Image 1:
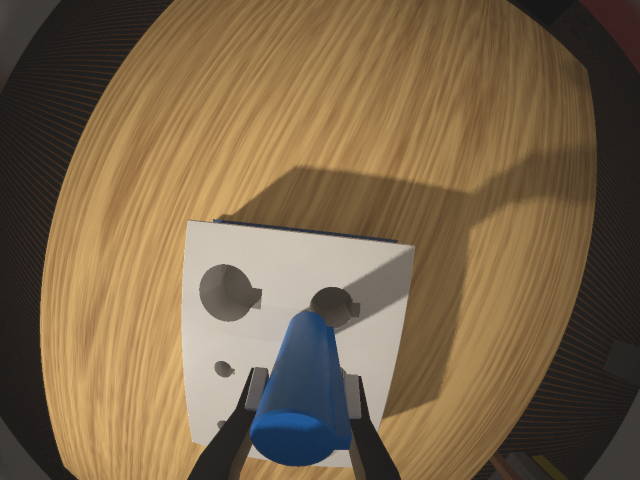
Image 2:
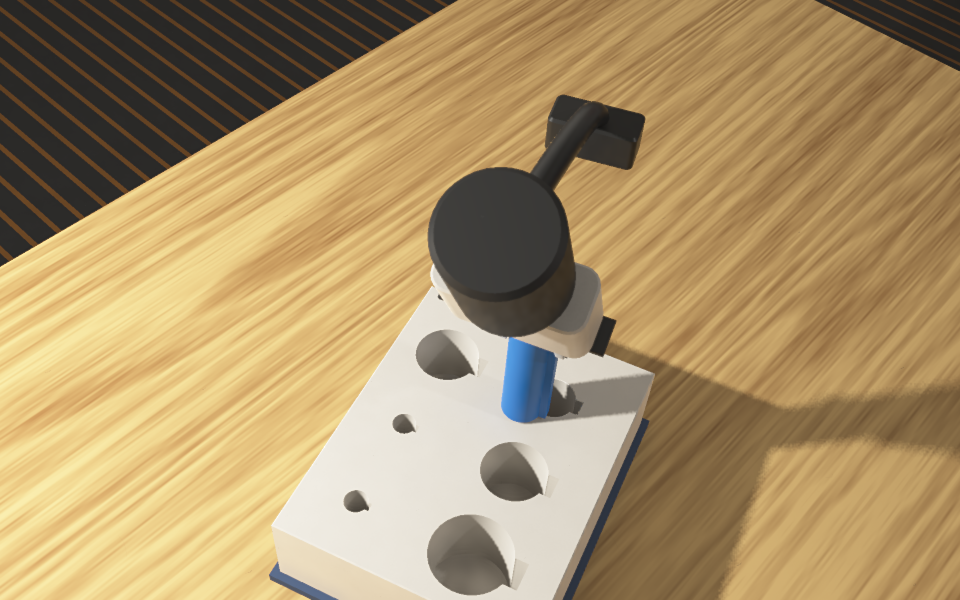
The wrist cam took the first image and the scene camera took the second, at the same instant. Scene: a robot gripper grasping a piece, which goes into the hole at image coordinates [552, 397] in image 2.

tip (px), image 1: (307, 329)
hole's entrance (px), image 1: (332, 308)
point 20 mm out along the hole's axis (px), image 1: (333, 316)
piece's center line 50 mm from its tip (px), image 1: (303, 360)
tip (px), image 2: (521, 406)
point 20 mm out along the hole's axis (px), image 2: (555, 379)
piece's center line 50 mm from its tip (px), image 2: (528, 359)
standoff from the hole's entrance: 1.4 mm
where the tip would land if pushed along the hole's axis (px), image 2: (521, 407)
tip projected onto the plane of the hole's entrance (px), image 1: (307, 328)
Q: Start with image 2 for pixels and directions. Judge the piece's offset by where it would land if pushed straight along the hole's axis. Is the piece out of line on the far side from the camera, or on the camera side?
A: On the camera side, 12.0 mm.
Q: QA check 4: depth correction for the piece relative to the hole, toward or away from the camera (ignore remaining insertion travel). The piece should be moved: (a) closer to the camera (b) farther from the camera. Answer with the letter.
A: b
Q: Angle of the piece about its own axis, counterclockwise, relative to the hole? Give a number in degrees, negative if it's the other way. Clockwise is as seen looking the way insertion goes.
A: 2.4
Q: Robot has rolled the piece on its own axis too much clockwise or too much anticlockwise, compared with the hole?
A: anticlockwise
